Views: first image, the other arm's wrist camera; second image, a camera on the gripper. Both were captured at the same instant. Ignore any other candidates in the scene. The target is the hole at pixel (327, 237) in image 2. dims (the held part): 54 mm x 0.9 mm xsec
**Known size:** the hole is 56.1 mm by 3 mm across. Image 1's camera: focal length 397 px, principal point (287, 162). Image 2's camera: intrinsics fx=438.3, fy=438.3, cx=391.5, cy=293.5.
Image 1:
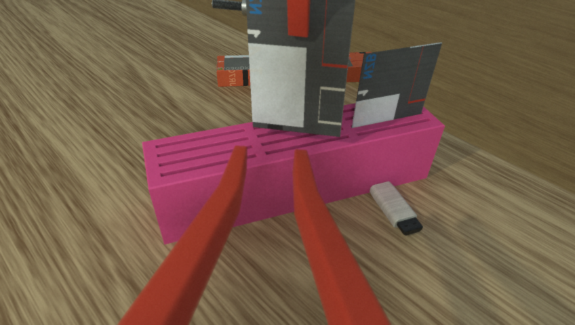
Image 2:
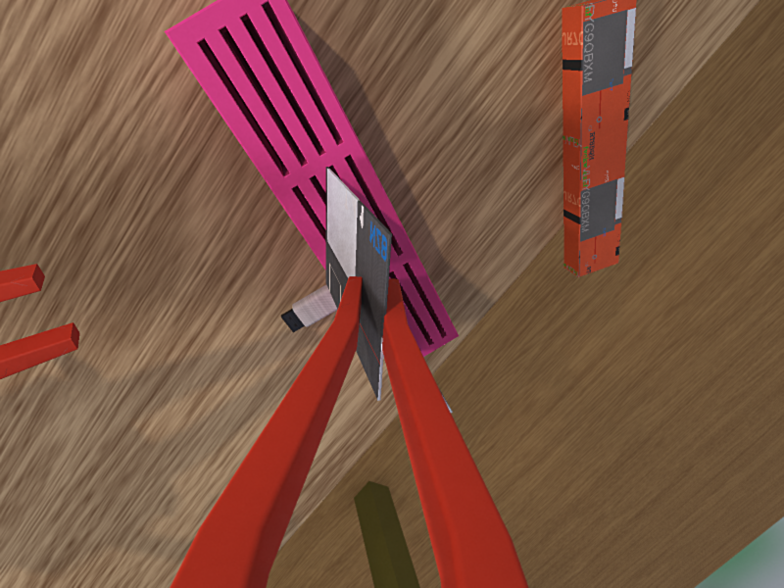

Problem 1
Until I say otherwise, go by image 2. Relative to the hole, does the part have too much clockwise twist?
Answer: Yes.

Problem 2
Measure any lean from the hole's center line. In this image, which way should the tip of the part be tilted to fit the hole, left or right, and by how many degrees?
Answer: Right, 3 degrees

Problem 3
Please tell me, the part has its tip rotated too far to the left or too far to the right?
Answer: Too far to the left.

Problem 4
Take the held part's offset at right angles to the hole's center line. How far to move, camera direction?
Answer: 8.2 mm away from the camera.

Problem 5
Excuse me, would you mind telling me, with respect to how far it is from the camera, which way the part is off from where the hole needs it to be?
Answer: Too near the camera
